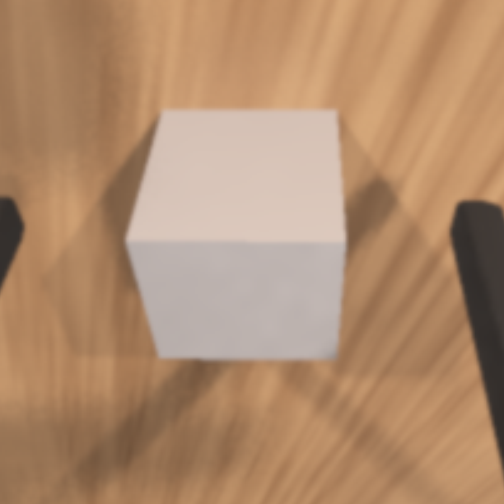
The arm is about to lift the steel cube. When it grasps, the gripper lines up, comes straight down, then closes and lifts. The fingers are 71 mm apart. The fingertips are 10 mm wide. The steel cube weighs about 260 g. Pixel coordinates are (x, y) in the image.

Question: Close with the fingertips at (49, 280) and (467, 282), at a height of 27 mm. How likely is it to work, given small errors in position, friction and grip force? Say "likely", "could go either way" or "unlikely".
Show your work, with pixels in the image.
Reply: Way in: clear.
The fingers overlap it by 5 mm from their tips.
Width at the pads: 31 mm
Once gripped, the pads press on it head-on.
Weight: about 260 g
Center of mass: (248, 233), 0 mm horizontally from the middle of where it's gripped
The pads can hold that.
Answer: likely
